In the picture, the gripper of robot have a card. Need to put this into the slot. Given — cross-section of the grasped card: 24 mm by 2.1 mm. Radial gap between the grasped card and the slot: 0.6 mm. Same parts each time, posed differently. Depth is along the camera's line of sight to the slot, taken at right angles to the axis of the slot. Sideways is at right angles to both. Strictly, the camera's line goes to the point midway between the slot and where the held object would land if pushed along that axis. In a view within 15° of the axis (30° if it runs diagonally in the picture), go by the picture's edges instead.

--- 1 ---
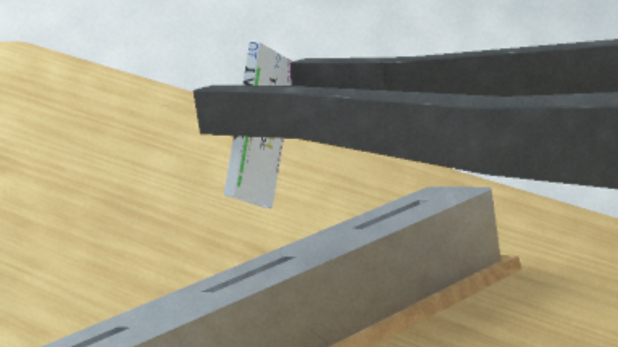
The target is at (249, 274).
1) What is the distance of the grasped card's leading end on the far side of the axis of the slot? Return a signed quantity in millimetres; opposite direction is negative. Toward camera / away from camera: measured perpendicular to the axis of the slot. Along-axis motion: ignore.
0.2
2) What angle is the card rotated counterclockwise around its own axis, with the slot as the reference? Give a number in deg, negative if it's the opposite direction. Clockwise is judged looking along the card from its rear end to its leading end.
23
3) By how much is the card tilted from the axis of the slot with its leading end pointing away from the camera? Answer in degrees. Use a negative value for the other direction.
-15

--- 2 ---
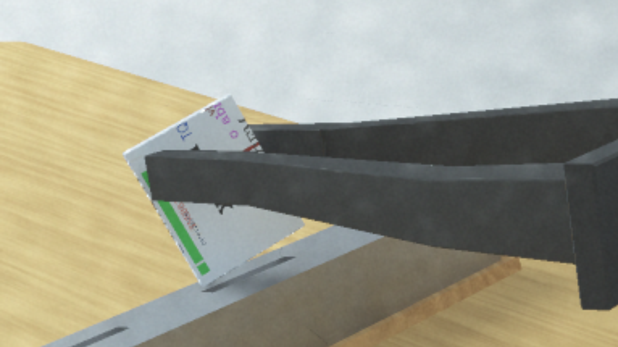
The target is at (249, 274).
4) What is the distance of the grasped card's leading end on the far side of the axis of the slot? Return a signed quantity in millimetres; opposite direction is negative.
-1.4
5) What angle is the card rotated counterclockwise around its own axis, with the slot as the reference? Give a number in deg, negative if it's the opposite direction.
-32
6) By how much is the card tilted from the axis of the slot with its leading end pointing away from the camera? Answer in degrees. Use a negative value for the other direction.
4

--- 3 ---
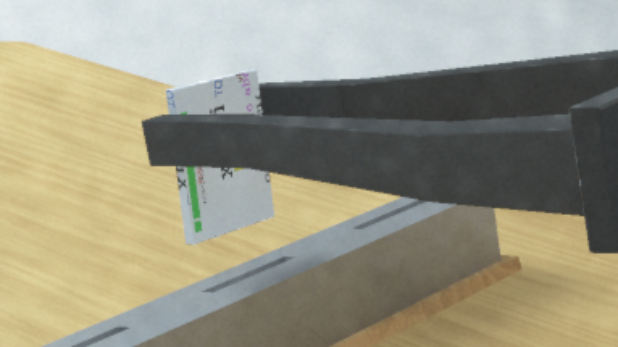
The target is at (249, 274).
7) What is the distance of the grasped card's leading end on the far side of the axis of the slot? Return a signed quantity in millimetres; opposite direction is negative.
2.1
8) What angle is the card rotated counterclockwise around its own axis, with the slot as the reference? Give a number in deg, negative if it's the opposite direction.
0
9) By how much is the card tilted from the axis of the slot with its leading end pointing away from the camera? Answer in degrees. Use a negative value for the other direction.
0

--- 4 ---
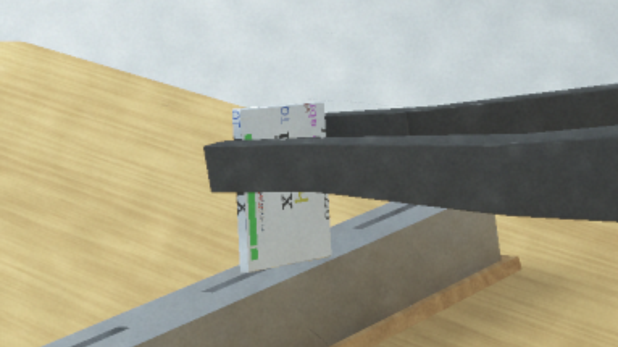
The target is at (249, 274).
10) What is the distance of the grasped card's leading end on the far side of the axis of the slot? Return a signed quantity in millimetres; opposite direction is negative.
-17.0
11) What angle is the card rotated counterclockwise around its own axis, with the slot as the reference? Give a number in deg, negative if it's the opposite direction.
0
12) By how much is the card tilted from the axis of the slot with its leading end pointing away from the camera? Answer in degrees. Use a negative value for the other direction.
-6

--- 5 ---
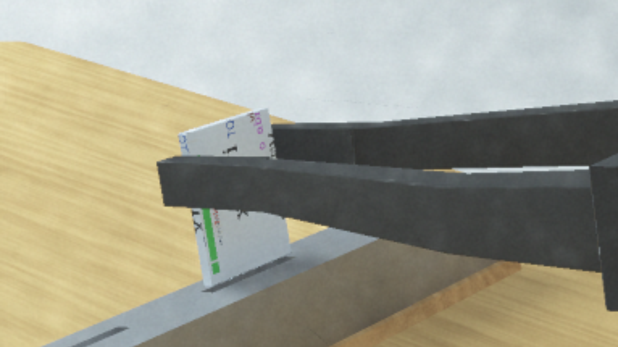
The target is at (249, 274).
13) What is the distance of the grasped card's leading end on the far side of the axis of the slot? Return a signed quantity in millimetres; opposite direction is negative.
0.0
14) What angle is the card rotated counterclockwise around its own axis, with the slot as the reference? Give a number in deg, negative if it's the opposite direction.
0
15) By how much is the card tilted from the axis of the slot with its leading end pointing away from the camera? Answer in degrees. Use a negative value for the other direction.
0

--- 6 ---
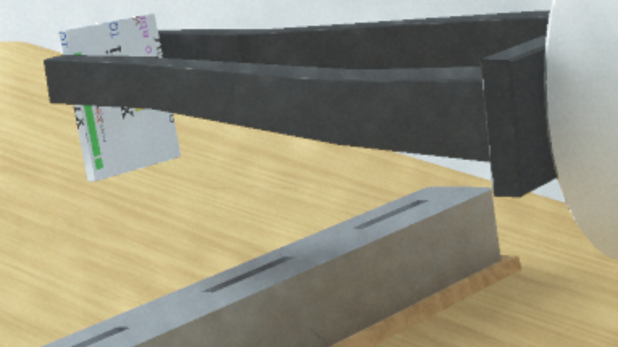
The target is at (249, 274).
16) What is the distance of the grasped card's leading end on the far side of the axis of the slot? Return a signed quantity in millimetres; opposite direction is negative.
22.6
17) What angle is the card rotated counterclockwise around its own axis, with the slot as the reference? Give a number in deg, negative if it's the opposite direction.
-1
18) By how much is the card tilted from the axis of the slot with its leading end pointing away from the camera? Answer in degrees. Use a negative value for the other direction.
-3

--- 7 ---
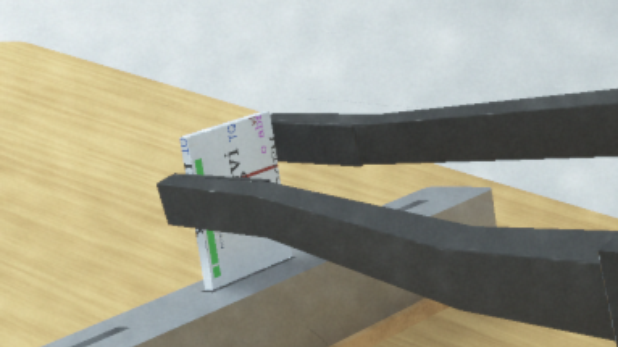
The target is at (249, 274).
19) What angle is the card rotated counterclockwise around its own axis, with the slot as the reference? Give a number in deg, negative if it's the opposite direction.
0
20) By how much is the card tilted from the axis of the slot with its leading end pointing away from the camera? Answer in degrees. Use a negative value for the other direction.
0

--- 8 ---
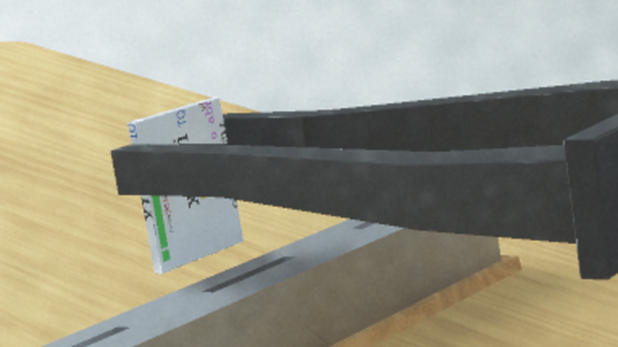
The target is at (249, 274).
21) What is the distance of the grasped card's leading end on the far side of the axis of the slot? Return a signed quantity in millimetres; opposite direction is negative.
8.8
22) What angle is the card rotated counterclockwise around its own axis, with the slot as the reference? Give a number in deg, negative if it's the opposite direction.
0
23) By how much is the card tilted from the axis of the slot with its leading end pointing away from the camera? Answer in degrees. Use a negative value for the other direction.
0
